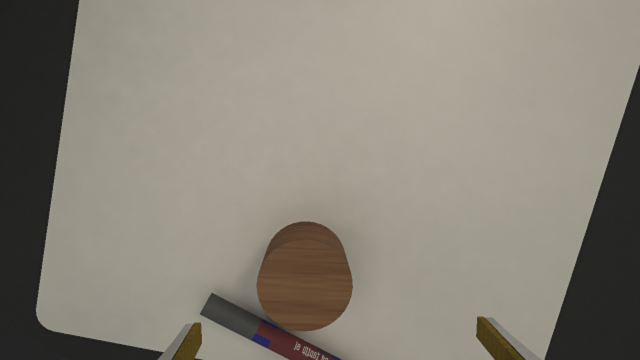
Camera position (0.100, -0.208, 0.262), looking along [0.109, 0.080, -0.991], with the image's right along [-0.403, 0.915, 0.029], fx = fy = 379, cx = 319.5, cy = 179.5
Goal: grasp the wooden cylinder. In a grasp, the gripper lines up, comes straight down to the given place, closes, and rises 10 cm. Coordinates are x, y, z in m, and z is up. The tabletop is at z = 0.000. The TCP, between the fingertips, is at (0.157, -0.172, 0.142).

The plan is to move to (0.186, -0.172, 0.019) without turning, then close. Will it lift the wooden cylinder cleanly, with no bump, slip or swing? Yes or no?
Yes
